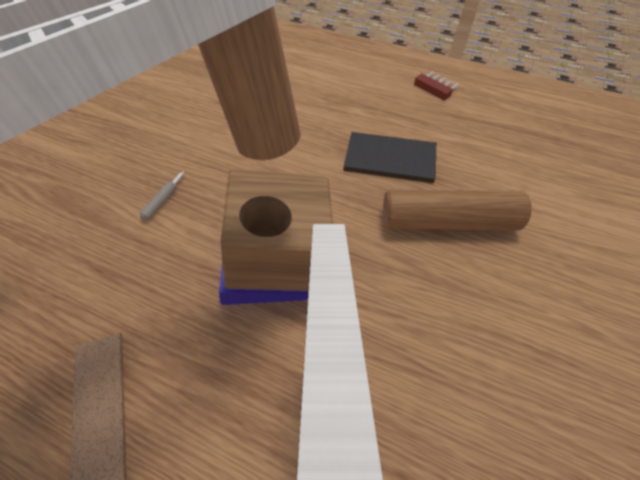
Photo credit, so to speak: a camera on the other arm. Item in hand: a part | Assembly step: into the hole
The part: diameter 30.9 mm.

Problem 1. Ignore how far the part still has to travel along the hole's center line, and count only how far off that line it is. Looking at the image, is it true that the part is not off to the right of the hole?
Yes
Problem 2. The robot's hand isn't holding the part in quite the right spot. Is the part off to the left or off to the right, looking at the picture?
It's off to the left.
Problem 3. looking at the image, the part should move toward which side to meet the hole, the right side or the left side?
the right side
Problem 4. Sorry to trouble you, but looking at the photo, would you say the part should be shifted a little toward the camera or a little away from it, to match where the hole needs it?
toward
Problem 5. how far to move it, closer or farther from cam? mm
closer, 1 mm
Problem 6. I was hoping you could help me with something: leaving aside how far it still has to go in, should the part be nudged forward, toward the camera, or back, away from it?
forward
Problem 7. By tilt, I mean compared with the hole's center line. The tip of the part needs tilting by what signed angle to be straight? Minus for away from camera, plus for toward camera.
-6°
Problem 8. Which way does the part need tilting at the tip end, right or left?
Left
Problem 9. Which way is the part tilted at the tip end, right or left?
Right
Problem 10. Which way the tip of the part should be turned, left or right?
It should be turned to the left.
